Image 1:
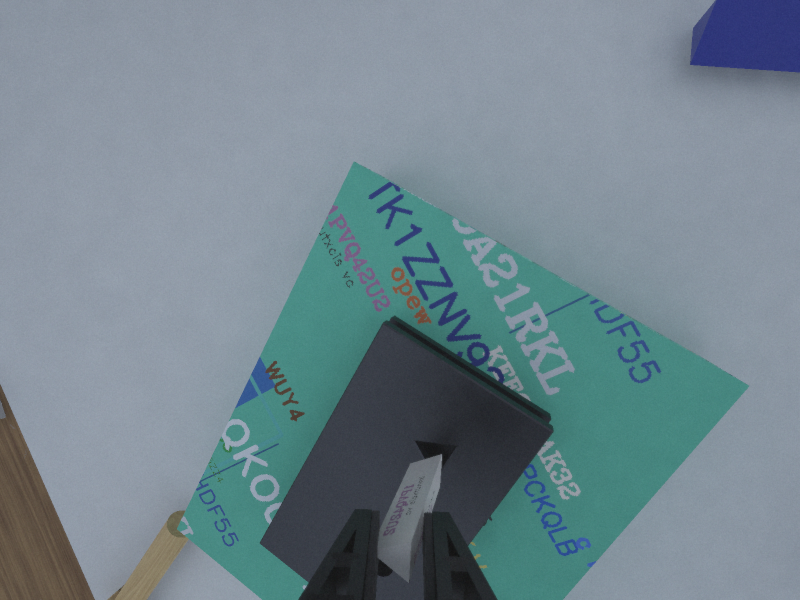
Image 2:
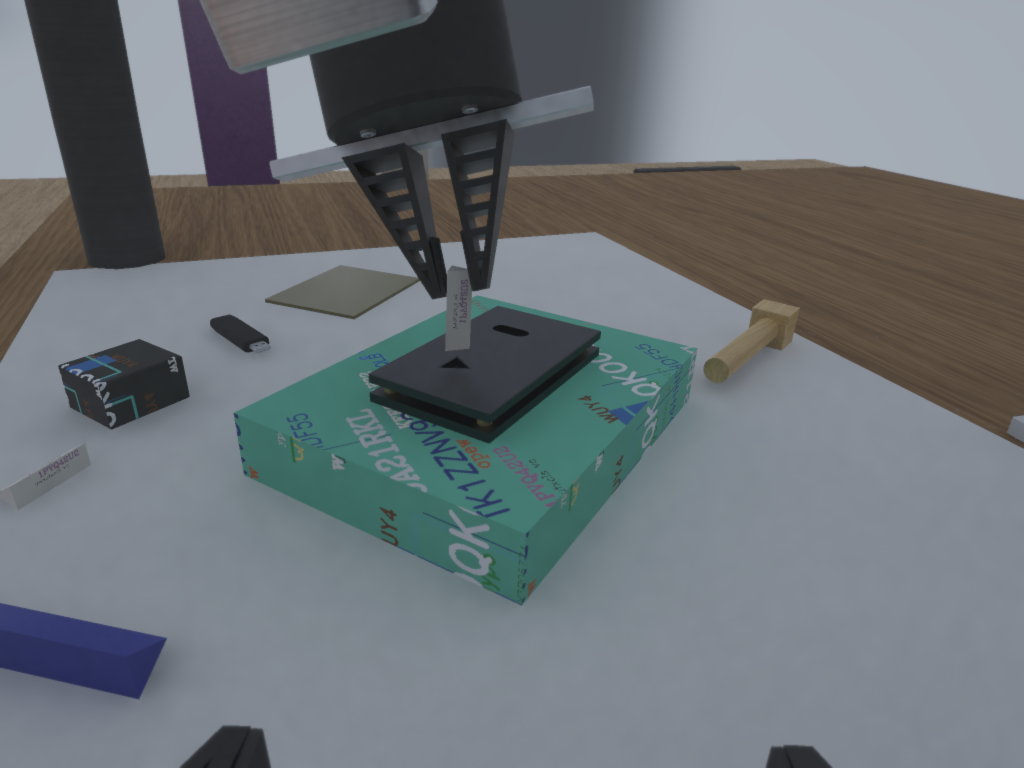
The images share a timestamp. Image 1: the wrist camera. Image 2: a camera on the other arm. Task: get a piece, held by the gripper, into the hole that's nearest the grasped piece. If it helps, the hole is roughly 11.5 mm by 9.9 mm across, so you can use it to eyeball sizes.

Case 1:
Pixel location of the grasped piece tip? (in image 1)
(430, 468)
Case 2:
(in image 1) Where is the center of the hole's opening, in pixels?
(435, 455)
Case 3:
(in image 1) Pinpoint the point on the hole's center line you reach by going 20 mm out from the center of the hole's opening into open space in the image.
(418, 500)
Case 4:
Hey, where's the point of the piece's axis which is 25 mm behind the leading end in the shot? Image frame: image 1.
(401, 544)
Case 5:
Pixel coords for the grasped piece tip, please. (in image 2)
(454, 347)
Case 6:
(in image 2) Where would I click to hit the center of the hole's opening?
(455, 363)
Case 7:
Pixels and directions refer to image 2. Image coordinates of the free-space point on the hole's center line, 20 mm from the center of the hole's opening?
(455, 312)
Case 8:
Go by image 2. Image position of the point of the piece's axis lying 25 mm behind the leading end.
(457, 278)
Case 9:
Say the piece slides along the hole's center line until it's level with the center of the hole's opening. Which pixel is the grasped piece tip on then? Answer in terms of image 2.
(454, 364)
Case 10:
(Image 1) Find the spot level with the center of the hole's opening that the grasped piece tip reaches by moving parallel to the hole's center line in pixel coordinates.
(435, 455)
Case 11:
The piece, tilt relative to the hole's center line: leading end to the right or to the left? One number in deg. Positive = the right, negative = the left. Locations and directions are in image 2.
-2
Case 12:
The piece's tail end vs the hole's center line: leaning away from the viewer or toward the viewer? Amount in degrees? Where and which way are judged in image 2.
away, 4°
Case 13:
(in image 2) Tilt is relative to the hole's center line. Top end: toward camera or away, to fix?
toward
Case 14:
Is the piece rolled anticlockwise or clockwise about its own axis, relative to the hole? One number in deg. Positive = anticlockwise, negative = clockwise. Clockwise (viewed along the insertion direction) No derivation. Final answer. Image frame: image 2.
+26
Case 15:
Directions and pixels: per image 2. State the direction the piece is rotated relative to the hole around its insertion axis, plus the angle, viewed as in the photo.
counterclockwise, 26°
